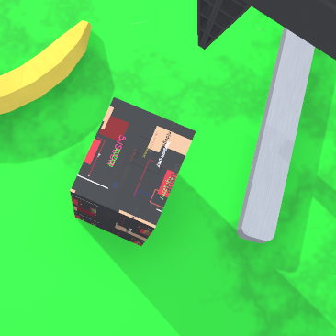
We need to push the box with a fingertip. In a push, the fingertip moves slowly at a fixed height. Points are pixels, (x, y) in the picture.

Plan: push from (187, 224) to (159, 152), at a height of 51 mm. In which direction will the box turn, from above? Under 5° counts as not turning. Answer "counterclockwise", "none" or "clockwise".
counterclockwise
